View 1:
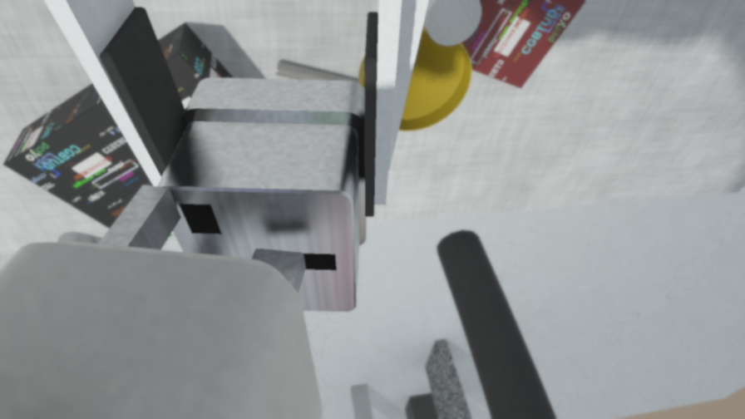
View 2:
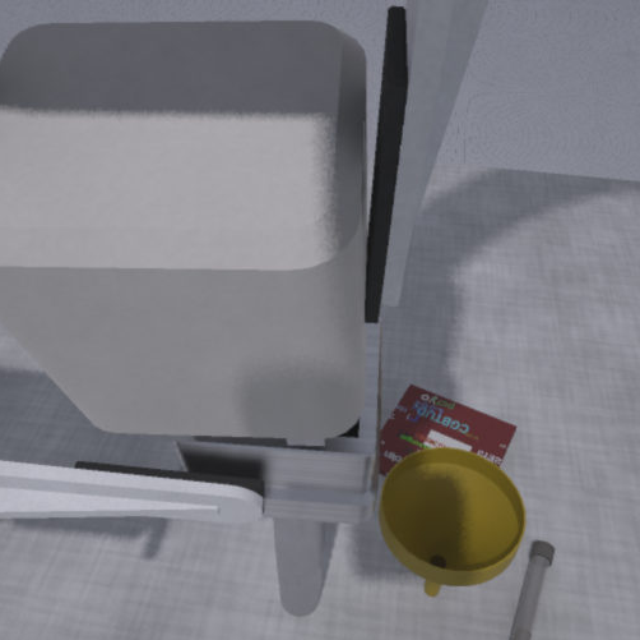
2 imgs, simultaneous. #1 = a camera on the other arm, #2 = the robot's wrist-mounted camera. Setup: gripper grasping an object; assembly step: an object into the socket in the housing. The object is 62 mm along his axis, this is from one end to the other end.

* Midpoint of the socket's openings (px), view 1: (269, 260)
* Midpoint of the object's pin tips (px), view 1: (238, 252)
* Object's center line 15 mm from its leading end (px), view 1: (203, 330)
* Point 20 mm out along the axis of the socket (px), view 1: (246, 368)
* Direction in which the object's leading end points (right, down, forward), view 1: [0.12, -0.69, 0.72]
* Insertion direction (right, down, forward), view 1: [0.02, -0.74, 0.68]
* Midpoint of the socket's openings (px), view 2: (282, 373)
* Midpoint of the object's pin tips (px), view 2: (250, 383)
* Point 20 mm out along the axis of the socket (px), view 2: (278, 306)
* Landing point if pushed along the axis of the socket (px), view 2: (250, 389)
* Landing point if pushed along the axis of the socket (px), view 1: (241, 241)
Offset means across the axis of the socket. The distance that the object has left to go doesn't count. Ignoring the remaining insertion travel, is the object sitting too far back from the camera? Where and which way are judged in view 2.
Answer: No.
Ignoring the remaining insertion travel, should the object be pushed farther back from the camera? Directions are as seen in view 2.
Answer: Yes.
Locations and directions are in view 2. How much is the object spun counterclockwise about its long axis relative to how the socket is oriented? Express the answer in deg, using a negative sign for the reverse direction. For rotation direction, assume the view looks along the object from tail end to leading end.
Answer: +1
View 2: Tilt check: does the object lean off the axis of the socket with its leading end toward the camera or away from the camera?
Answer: Away
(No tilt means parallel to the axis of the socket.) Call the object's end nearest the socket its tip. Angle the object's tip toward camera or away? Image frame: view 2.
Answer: toward
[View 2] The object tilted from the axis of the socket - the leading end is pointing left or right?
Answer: Right
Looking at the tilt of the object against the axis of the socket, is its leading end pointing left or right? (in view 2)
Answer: Right
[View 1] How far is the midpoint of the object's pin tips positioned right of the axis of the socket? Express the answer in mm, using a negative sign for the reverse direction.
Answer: -5
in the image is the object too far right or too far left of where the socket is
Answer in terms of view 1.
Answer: too far left
